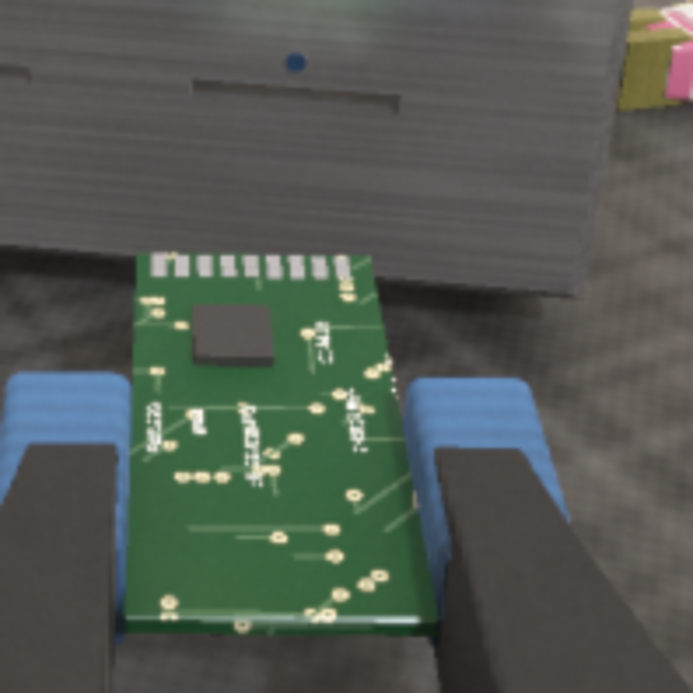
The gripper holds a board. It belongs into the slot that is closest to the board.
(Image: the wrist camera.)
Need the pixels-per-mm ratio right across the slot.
10.0

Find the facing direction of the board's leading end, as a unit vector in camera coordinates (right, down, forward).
[-0.01, -0.49, 0.87]

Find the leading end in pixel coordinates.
(253, 261)

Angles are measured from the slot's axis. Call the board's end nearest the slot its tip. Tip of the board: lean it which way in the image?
Right

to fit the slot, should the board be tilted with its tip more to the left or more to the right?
right

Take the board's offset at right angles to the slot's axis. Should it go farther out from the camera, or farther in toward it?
Farther in toward the camera, 4.0 mm.

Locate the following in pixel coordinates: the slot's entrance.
(293, 97)

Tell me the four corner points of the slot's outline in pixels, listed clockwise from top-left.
(189, 78), (400, 95), (398, 115), (188, 98)

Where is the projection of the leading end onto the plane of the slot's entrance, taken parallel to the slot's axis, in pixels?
(271, 130)

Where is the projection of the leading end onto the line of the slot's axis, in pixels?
(277, 224)

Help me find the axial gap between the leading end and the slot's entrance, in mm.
26.2 mm
